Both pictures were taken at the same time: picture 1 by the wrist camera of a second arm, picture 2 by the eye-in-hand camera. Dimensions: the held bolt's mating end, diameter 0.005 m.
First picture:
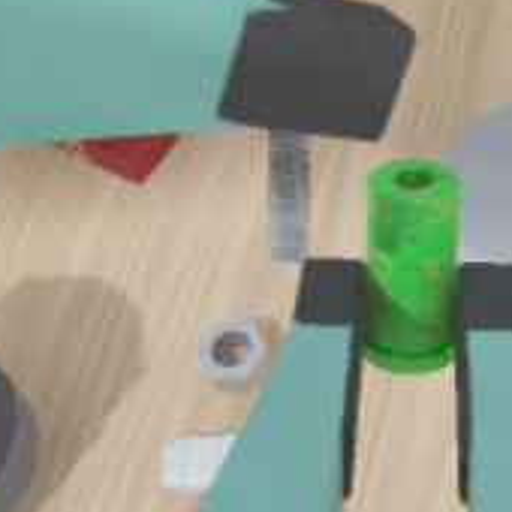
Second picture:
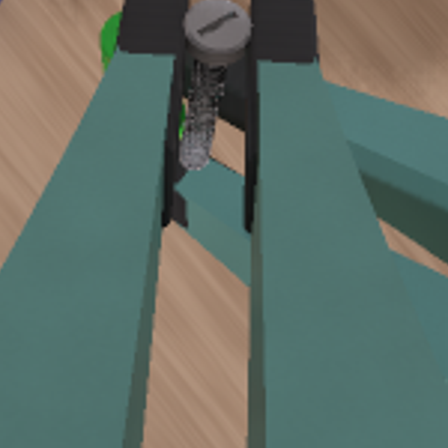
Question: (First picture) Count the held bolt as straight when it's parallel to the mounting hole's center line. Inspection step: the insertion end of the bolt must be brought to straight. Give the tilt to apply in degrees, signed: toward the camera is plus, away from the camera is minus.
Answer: 6°
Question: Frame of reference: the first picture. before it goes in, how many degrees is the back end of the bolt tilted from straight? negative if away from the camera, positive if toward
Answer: +6°
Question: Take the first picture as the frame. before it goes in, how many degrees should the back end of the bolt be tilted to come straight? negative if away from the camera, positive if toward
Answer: -6°
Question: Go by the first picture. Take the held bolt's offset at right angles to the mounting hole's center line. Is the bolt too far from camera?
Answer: No
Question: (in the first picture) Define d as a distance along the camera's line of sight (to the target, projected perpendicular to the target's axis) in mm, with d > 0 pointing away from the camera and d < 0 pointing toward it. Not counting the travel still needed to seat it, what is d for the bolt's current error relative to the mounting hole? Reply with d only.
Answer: -21.7
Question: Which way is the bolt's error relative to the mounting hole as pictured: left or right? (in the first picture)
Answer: Left
